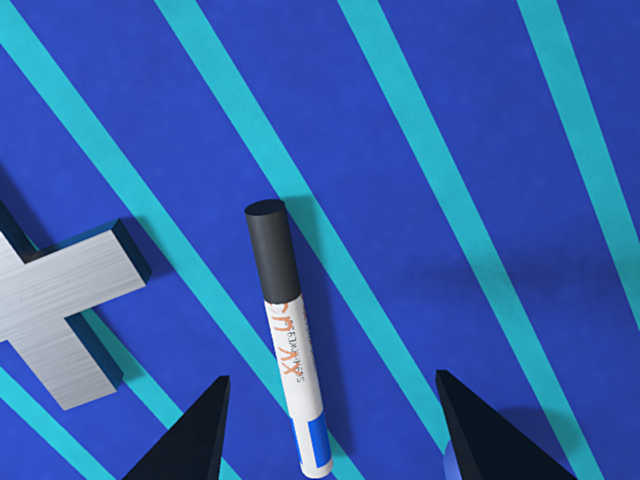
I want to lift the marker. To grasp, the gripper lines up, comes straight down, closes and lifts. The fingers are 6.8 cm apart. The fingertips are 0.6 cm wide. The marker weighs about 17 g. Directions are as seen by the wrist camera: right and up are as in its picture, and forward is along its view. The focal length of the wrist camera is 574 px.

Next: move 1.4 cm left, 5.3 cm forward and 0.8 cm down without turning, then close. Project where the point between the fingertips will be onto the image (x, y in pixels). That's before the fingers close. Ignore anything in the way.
[298, 366]

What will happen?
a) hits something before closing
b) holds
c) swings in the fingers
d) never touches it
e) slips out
d
